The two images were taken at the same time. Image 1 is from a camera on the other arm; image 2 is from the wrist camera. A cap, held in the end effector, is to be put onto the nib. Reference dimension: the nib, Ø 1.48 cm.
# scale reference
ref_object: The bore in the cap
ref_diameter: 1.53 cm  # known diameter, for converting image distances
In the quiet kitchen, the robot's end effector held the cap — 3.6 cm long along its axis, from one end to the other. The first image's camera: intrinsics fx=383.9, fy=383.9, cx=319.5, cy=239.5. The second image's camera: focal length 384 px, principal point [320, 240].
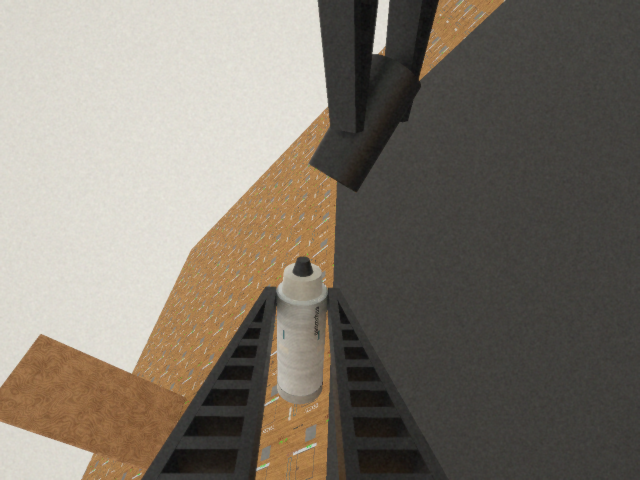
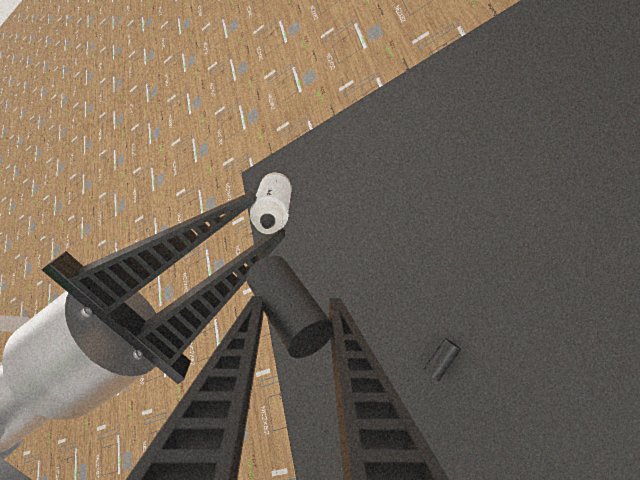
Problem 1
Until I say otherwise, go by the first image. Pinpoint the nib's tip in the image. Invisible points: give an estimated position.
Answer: [303, 259]

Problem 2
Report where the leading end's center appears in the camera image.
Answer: [332, 178]

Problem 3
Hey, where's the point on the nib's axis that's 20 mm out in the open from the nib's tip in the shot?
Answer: [304, 205]

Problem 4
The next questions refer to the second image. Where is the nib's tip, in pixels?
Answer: [266, 224]

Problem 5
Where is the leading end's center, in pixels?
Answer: [267, 272]

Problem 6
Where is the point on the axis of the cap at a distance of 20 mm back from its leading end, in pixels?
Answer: [290, 307]

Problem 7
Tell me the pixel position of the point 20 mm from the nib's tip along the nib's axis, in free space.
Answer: [262, 242]

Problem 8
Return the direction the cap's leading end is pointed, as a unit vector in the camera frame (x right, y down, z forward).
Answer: [-0.50, -0.56, 0.66]

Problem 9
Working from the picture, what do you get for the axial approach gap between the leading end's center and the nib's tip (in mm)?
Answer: 30.3

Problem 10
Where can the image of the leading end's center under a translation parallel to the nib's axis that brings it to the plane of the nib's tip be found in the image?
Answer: [272, 241]

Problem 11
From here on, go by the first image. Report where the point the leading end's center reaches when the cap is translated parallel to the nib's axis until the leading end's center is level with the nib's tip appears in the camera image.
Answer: [327, 264]

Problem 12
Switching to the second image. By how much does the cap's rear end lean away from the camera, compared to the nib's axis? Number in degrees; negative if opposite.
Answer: 9

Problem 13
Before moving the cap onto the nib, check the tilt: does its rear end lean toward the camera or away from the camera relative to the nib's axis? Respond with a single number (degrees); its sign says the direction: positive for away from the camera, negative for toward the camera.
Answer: 9

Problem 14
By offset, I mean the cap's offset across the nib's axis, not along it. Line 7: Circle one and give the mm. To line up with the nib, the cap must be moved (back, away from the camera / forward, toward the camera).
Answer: Forward, toward the camera, 7.7 mm

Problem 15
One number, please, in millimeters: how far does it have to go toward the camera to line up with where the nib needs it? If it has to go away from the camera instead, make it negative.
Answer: +7.7 mm
